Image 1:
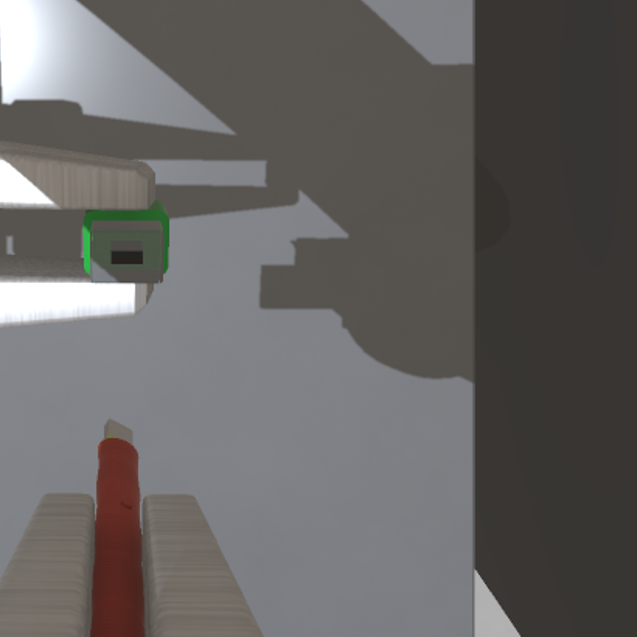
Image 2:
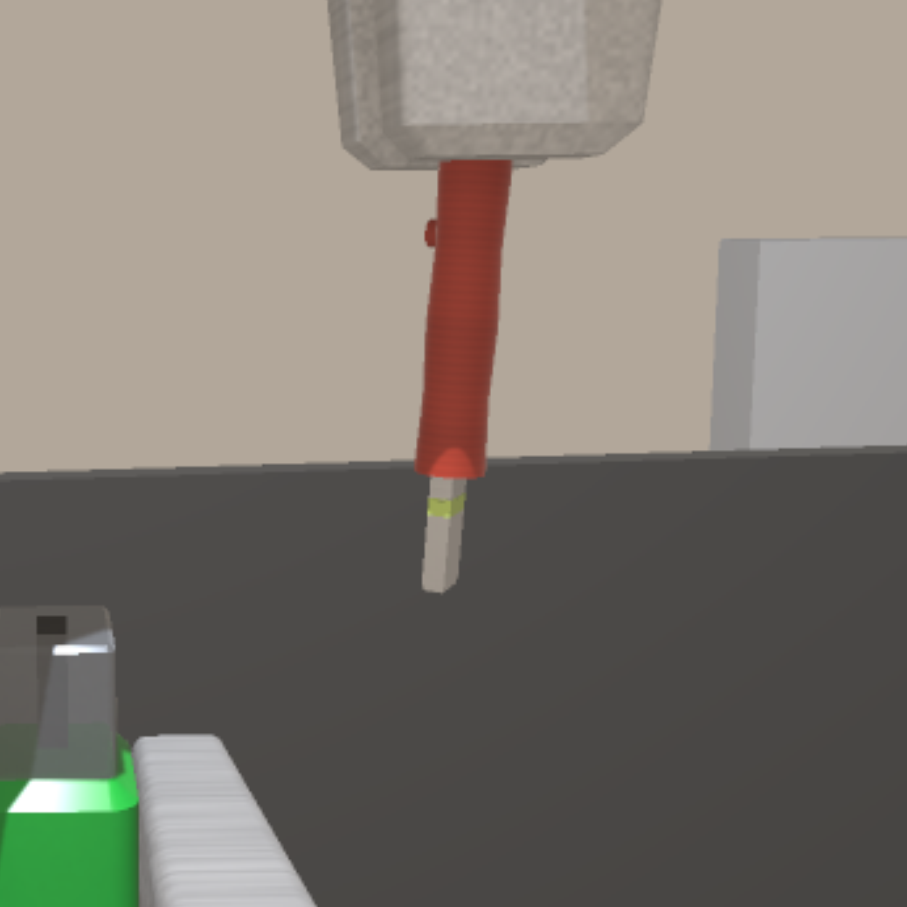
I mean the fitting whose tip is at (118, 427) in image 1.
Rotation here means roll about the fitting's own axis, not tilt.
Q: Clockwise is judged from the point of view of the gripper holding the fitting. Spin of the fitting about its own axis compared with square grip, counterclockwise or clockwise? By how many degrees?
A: 29° clockwise
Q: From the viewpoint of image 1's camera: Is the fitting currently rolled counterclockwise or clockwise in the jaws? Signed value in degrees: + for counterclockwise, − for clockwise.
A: -29
